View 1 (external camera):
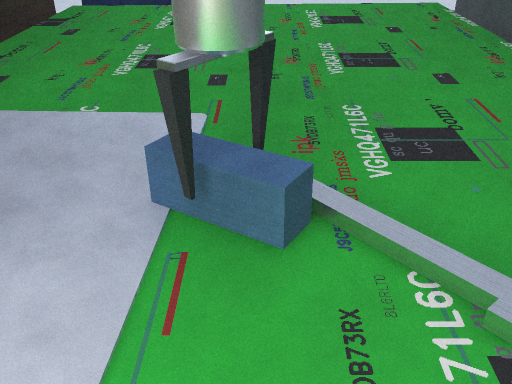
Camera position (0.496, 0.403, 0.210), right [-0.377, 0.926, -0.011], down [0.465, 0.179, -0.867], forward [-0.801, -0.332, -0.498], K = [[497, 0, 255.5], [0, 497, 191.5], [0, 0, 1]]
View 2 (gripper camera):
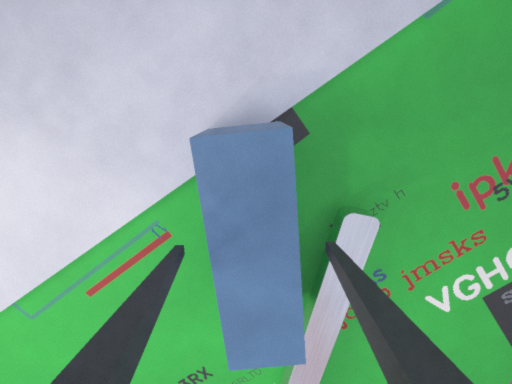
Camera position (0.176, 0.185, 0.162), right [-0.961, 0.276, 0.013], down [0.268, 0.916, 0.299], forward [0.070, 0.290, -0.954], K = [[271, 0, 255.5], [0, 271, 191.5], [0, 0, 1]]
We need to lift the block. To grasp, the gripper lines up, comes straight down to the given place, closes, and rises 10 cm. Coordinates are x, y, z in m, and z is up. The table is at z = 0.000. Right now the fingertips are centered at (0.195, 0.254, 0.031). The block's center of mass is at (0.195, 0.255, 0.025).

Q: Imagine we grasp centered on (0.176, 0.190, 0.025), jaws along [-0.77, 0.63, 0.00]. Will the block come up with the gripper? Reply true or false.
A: false
